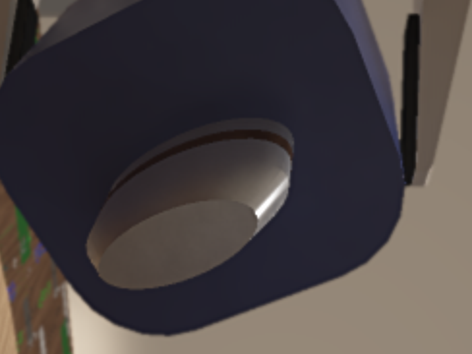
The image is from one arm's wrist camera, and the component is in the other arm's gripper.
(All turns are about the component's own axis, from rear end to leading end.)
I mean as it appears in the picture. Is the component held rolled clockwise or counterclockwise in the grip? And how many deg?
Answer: Counterclockwise, 27°
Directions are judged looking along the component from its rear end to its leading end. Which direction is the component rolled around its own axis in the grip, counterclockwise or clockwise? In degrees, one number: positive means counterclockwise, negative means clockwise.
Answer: -27
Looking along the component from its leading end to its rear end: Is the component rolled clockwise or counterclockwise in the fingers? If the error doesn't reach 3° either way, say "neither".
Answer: Counterclockwise
